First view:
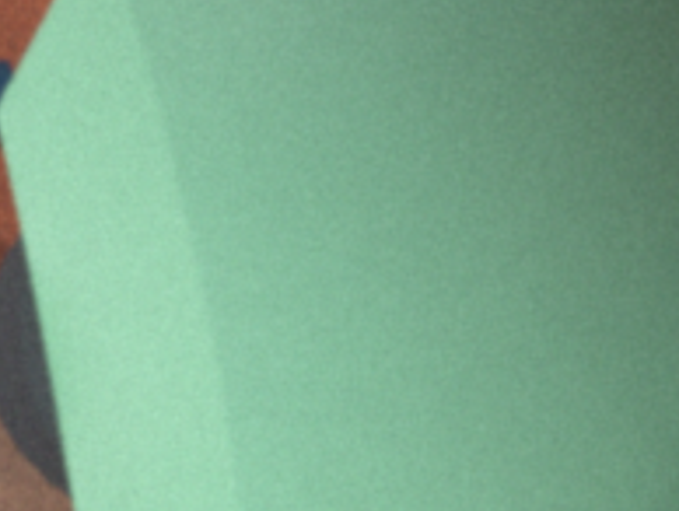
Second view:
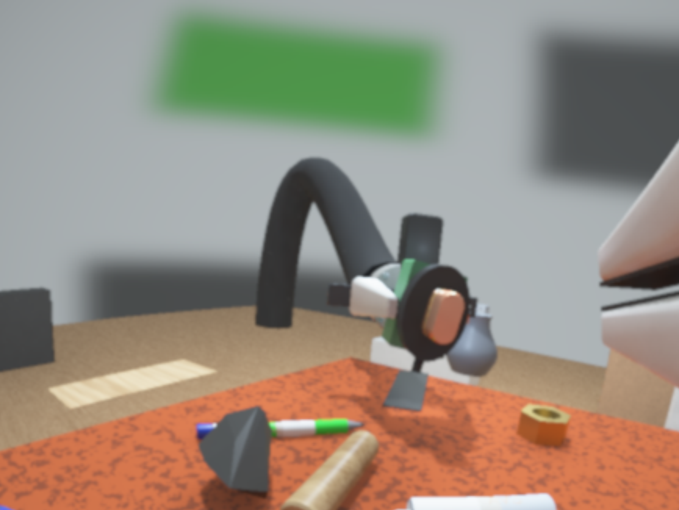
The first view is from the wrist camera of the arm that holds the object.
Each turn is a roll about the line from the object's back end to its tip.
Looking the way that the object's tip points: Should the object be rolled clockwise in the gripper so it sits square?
Yes
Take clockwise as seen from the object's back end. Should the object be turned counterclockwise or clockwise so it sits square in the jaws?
Clockwise
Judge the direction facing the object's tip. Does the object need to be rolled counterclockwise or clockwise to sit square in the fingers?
Counterclockwise
